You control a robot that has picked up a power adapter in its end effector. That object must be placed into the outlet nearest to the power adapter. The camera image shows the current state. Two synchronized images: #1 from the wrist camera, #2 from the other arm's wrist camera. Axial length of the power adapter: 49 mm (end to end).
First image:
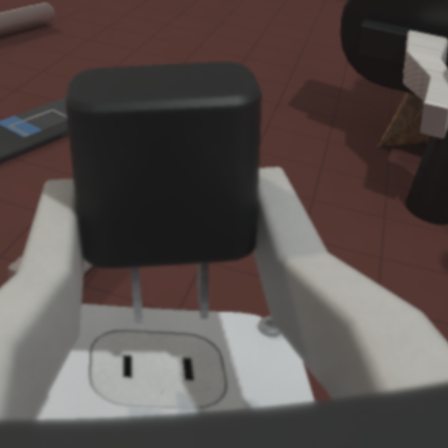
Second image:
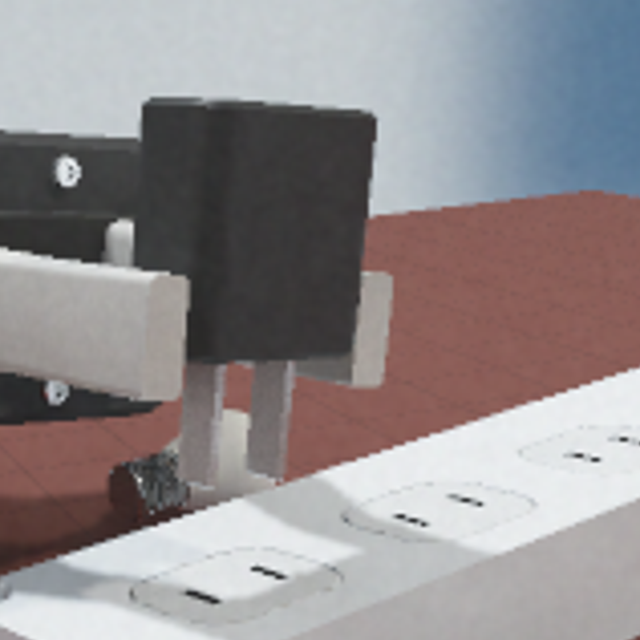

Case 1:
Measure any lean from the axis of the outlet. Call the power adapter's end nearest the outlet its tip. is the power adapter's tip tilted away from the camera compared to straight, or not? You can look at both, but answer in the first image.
yes

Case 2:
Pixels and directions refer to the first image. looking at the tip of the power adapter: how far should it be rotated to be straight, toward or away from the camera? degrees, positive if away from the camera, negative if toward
-2°

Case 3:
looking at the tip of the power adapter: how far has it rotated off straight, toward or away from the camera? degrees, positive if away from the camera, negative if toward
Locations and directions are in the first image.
+2°

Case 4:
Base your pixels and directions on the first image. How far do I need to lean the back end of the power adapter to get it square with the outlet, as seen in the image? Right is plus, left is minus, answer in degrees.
9°

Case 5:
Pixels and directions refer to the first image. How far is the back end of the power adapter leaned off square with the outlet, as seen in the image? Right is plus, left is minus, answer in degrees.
-9°

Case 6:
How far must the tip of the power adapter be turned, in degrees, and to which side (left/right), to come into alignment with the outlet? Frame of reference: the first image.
9 degrees, left

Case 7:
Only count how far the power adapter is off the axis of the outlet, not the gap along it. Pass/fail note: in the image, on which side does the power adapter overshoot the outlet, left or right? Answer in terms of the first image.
Right

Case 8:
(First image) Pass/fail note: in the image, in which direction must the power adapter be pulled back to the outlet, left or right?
Left

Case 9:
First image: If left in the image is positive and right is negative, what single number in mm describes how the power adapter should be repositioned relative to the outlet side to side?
+1 mm
